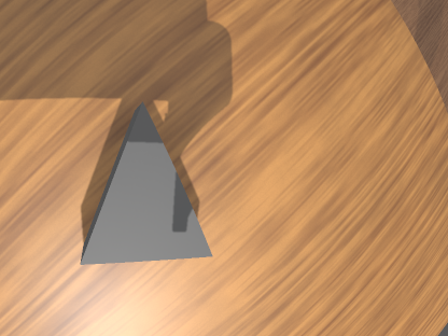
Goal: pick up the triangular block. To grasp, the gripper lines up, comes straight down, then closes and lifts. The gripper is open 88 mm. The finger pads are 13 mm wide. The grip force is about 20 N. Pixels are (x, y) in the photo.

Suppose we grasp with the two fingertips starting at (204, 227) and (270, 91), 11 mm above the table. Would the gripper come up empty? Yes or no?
Yes
